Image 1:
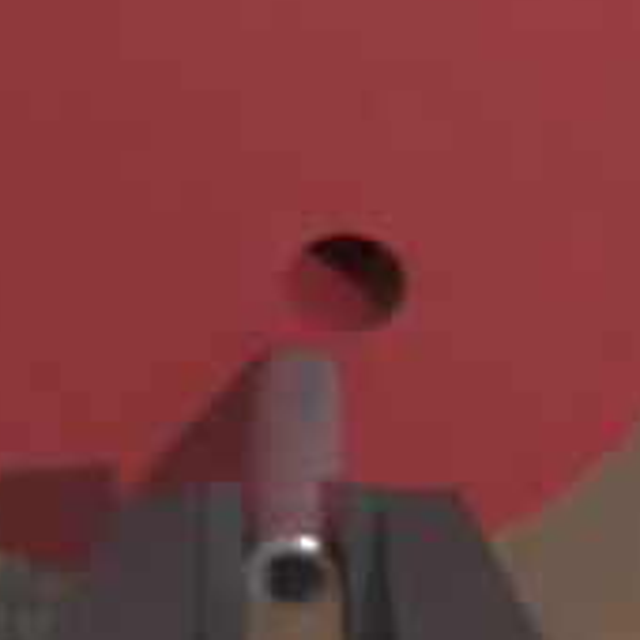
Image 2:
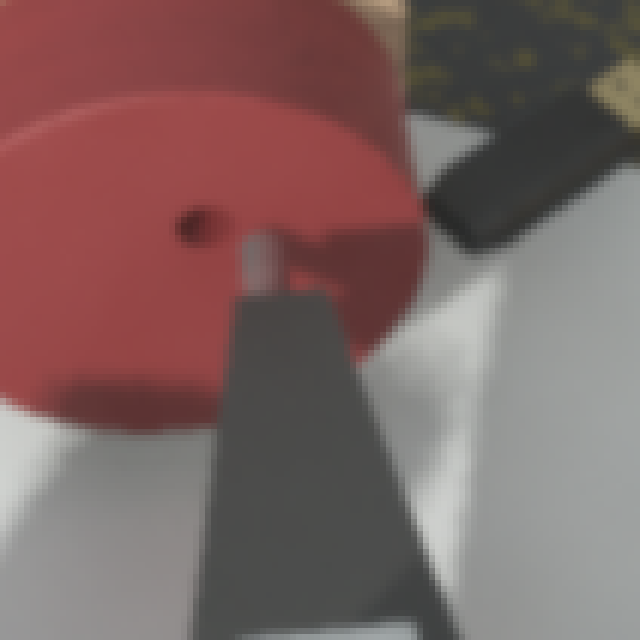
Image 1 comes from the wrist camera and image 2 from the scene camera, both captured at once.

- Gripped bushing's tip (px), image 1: (295, 385)
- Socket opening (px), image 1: (345, 285)
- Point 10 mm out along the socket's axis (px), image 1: (346, 368)
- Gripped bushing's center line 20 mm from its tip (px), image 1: (291, 573)
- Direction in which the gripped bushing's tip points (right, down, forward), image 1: [0.01, -0.63, 0.78]
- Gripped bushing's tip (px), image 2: (262, 248)
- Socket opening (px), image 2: (206, 227)
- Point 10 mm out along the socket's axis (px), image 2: (211, 281)
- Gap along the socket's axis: 1.8 mm
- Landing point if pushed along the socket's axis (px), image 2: (261, 238)
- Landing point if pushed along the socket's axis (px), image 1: (296, 370)

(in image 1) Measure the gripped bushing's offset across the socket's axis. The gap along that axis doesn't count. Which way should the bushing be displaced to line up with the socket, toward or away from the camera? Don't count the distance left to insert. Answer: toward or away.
toward

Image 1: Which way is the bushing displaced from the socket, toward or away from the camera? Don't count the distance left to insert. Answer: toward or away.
away
